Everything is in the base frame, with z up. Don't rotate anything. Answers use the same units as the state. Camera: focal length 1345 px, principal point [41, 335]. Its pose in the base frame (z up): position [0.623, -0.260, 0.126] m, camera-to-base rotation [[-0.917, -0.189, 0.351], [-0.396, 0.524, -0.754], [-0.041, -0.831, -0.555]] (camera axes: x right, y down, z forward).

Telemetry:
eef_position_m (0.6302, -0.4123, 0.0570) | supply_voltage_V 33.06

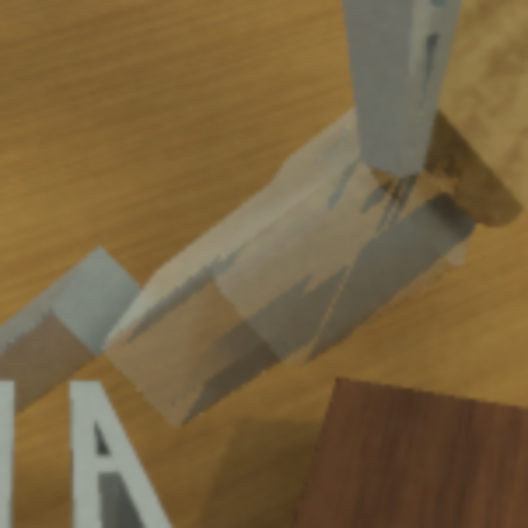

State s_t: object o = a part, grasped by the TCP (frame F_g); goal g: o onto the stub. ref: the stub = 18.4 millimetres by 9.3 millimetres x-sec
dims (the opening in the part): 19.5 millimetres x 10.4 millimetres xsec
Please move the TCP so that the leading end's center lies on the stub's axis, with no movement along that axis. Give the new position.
(0.6385, -0.4114, 0.0649)
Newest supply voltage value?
33.06 V
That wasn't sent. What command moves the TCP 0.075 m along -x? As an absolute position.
(0.5552, -0.4123, 0.0570)
